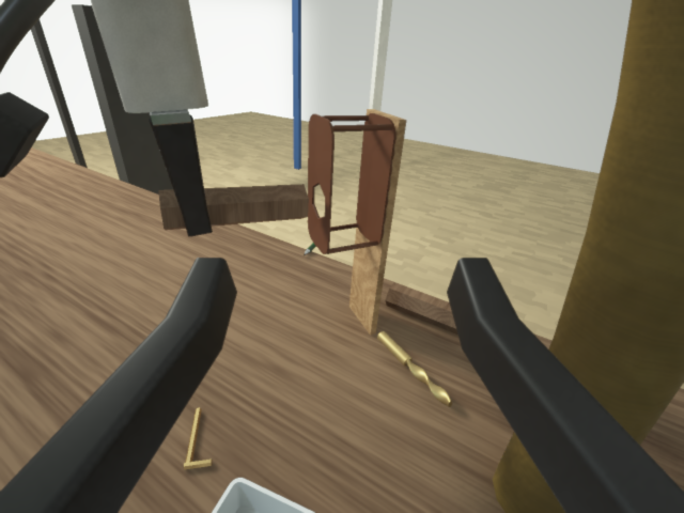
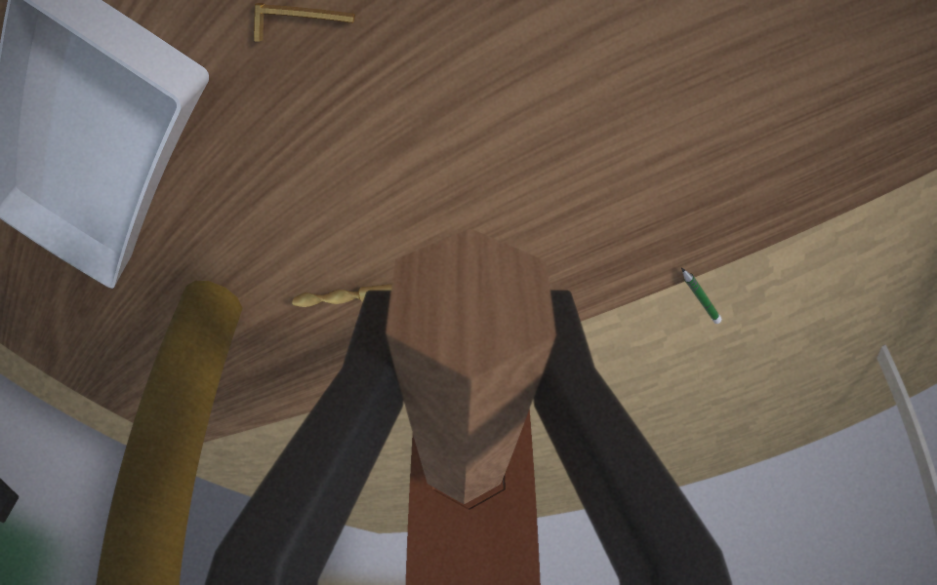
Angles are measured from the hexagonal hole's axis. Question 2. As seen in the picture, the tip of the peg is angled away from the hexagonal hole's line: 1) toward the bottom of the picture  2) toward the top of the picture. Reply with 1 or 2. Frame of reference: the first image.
1
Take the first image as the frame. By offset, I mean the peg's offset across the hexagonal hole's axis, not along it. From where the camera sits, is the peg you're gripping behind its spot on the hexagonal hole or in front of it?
In front
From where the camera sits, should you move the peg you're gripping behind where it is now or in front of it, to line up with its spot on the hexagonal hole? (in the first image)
Behind
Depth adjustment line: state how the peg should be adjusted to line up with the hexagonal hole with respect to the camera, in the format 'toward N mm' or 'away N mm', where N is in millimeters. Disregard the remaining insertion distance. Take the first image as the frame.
away 3 mm
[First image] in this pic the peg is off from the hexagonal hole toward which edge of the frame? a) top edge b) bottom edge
a
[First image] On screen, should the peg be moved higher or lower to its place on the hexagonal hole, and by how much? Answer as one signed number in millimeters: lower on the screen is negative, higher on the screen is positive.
-1 mm
